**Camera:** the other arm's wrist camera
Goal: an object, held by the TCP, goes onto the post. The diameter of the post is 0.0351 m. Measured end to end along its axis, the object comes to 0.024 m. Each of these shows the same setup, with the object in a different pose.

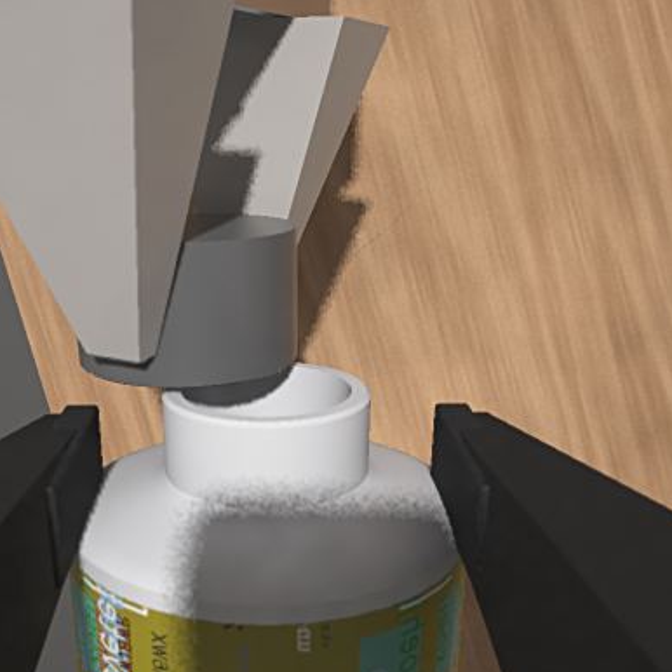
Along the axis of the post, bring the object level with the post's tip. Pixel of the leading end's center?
(189, 364)

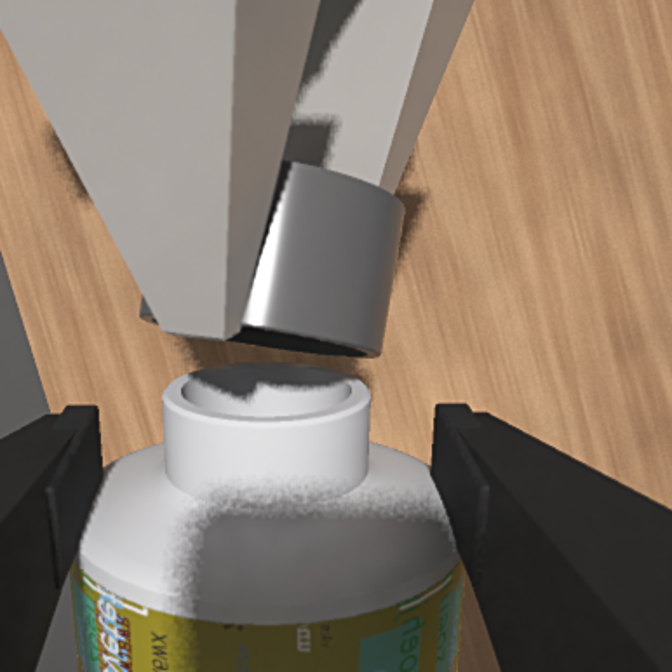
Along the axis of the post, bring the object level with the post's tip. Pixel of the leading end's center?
(260, 392)

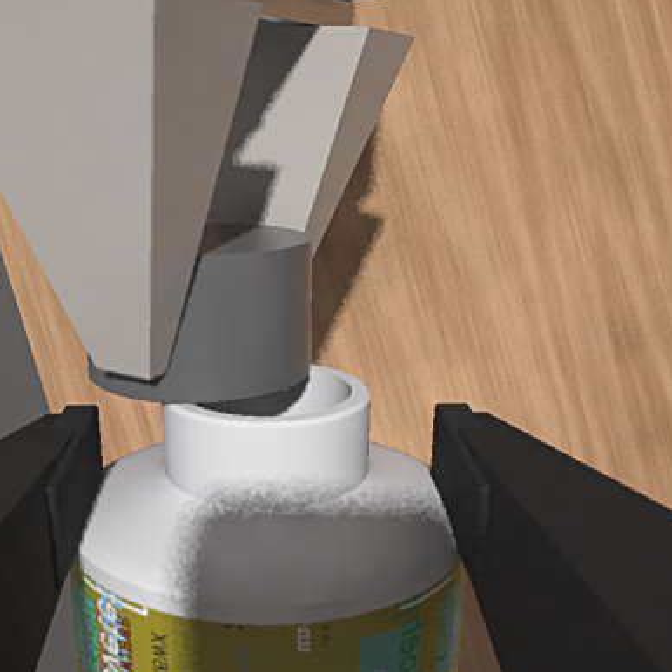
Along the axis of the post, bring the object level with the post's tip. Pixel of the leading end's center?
(200, 370)

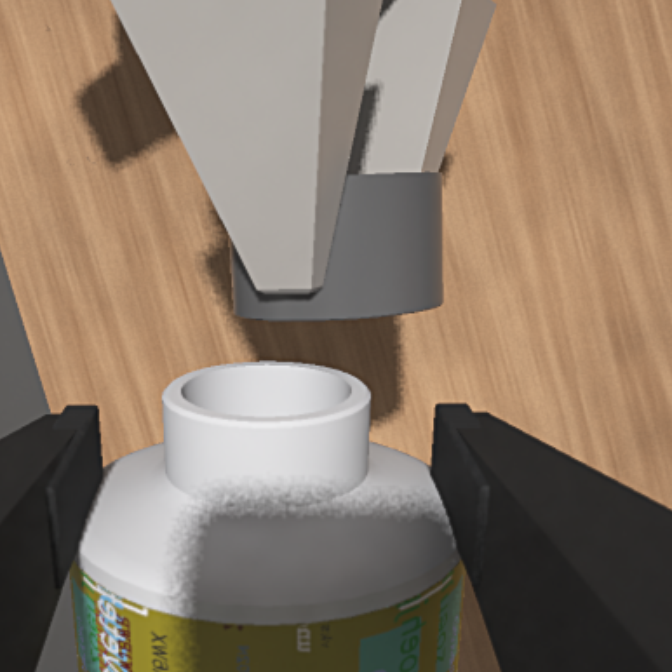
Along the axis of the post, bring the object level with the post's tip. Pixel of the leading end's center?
(336, 351)

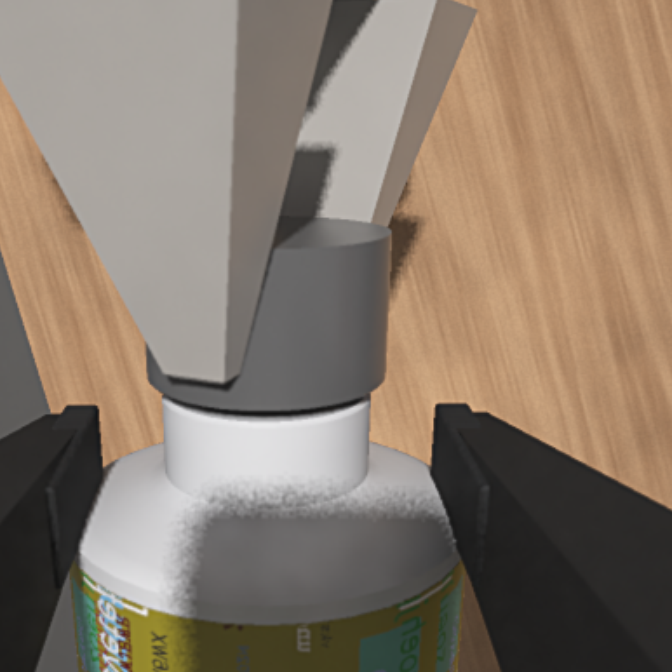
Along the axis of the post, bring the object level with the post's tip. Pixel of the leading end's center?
(266, 388)

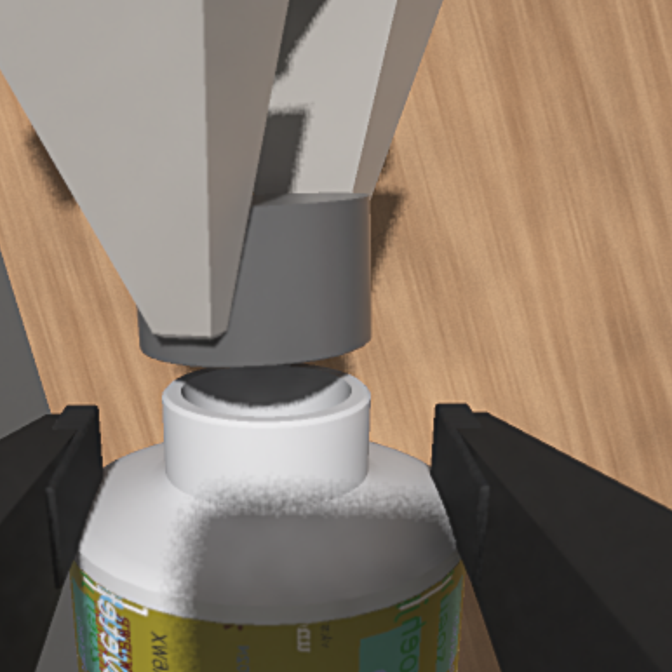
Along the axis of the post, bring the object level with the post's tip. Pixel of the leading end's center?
(256, 378)

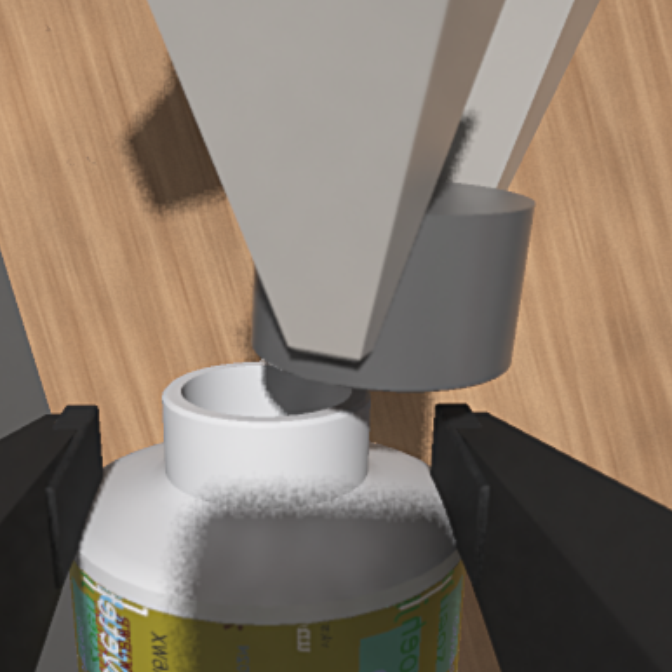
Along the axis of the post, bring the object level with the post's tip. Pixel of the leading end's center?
(376, 405)

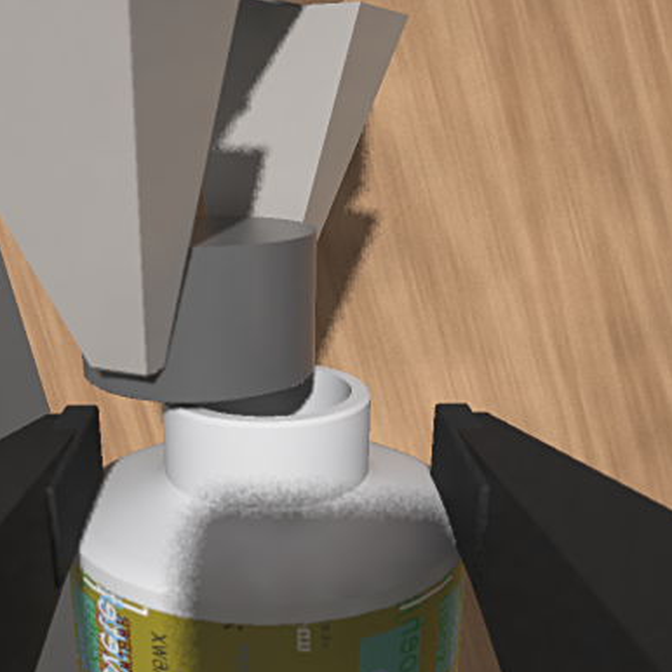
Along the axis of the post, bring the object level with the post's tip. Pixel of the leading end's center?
(200, 380)
